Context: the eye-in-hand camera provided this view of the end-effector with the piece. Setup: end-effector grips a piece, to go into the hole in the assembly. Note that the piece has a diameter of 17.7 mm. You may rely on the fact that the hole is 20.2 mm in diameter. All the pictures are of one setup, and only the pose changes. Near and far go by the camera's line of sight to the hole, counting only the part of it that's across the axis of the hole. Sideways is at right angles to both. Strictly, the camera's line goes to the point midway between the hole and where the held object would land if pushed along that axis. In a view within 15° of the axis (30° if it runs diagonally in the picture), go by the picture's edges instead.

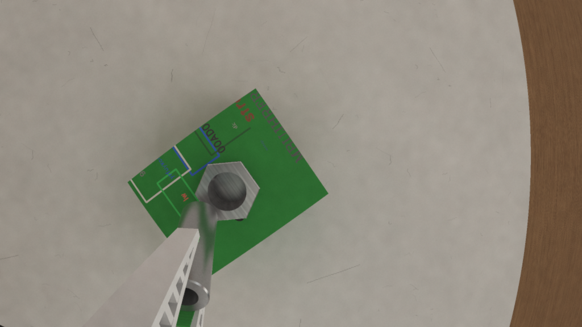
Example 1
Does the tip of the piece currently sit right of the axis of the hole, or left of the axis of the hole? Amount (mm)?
left, 12.8 mm

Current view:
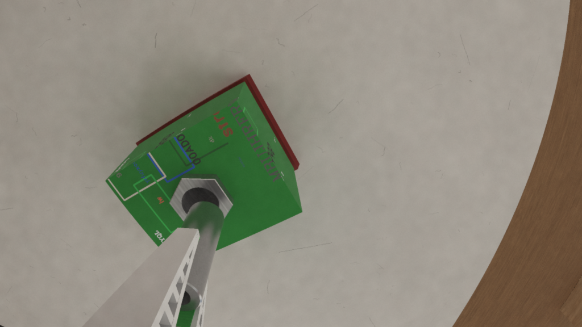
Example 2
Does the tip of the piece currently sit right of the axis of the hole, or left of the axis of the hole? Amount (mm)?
right, 4.6 mm

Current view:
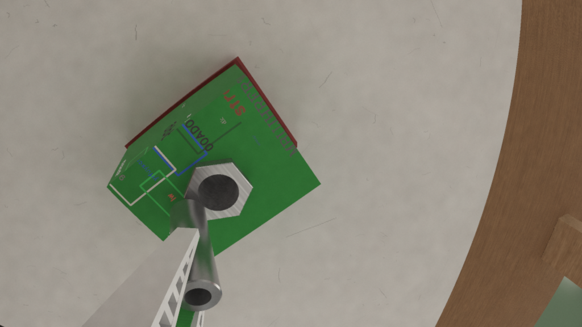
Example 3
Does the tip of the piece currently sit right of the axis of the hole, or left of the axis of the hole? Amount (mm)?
left, 15.2 mm

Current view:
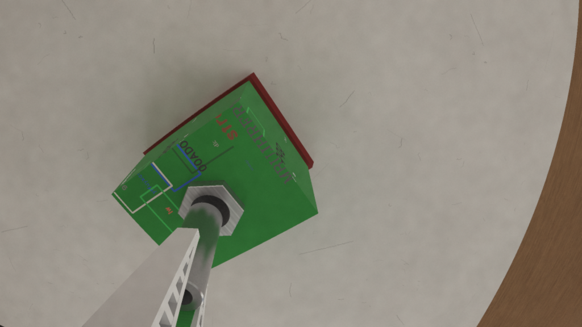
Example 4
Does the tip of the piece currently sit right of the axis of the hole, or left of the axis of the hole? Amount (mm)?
left, 1.6 mm

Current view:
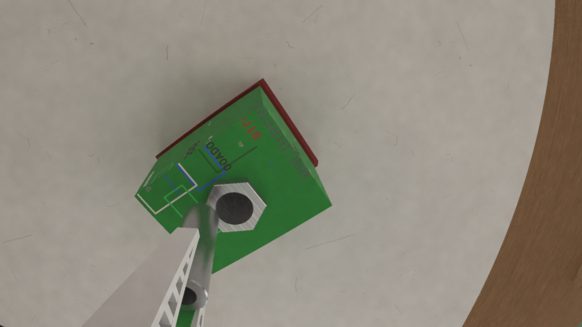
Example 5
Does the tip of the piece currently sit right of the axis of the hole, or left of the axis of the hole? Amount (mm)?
left, 16.0 mm

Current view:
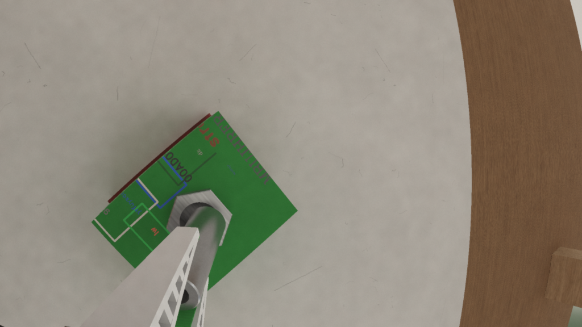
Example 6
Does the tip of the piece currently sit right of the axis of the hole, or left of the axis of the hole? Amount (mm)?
right, 3.8 mm

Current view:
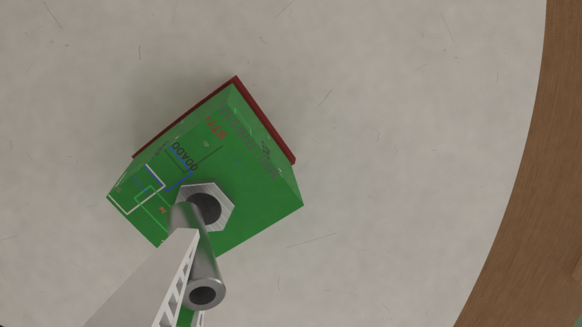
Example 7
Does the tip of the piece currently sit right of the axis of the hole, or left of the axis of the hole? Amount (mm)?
left, 8.1 mm

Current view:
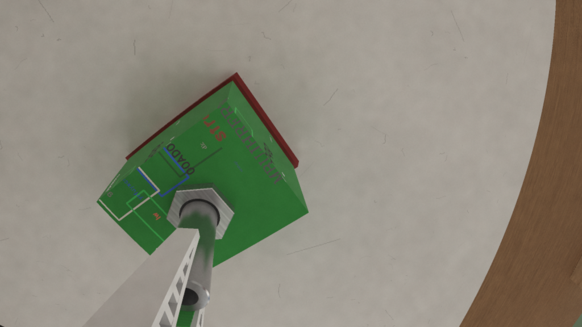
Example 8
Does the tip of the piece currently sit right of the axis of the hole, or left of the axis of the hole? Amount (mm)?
0.0 mm
